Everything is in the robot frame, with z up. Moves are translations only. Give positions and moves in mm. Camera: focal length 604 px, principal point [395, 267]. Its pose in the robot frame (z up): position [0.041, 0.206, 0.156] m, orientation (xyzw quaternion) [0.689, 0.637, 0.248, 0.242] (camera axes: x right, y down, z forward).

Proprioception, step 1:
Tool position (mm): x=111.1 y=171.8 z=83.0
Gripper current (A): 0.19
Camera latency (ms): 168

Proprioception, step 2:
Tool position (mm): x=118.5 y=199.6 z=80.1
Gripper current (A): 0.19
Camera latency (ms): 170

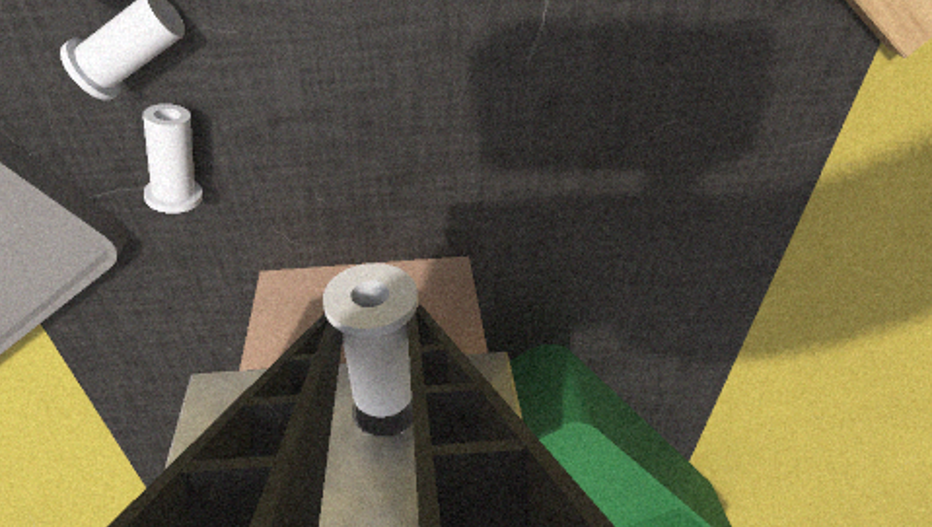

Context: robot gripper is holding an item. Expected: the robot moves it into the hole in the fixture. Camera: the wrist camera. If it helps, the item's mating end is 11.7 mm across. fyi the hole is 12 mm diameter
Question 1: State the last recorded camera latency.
170 ms

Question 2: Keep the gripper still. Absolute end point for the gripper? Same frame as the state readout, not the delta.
x=118.5 y=199.6 z=80.1

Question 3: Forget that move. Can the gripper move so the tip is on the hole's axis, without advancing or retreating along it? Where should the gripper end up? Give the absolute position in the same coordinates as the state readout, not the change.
x=118.5 y=199.6 z=80.1
